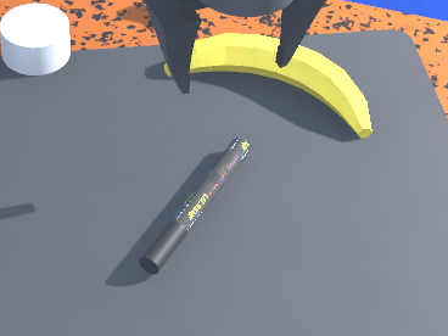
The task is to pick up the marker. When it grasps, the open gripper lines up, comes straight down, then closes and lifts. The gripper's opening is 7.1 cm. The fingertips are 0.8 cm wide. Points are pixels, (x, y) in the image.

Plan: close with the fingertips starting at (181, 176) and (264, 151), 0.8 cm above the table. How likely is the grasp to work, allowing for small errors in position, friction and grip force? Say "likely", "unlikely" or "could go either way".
could go either way
